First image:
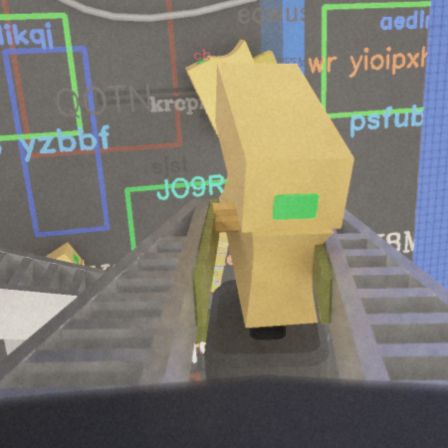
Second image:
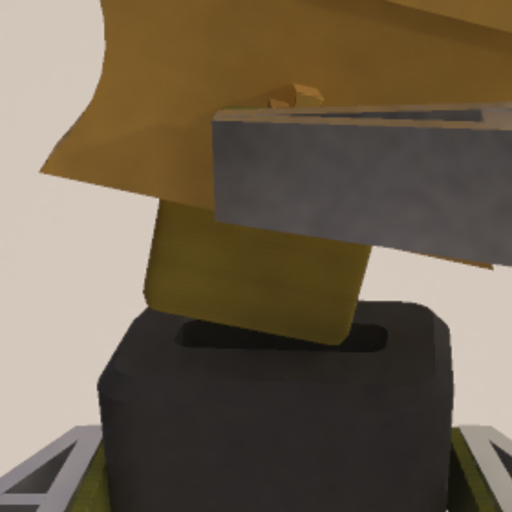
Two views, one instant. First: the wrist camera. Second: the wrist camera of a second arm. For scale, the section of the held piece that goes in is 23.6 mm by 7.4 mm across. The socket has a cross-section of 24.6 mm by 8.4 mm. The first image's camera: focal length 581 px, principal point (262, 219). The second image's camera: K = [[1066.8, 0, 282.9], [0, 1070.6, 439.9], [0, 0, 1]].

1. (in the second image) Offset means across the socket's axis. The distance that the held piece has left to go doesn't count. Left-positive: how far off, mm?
4 mm

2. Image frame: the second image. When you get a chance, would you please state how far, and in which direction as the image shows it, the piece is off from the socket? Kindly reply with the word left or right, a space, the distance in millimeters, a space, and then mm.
left 4 mm

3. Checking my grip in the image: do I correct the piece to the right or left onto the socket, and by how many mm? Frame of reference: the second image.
Right, 4 mm

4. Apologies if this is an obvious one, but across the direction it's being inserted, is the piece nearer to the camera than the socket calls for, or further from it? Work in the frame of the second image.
nearer

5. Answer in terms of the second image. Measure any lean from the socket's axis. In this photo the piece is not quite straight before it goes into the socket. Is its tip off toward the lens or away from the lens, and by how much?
Toward the lens, 3°

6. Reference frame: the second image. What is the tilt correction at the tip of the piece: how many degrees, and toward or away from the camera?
3° away from the camera

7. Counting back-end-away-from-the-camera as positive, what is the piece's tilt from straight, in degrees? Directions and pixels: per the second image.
3 degrees

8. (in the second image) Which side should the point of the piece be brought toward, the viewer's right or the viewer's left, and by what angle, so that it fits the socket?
The viewer's right, 14°

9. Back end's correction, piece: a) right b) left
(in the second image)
b

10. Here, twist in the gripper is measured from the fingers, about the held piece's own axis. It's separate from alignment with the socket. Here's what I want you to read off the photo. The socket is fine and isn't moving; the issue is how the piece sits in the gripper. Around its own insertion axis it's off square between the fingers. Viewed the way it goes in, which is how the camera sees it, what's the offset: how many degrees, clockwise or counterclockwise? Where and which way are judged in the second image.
9 degrees counterclockwise

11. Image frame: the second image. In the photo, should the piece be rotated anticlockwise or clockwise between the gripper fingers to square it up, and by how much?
It should be rotated 9° clockwise between the fingers.

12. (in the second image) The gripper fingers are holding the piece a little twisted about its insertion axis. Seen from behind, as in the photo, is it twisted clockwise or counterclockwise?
Counterclockwise

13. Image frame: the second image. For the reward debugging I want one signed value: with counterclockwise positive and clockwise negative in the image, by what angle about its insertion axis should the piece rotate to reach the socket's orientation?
-10°

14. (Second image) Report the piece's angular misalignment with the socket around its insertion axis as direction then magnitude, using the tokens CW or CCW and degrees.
CCW 10
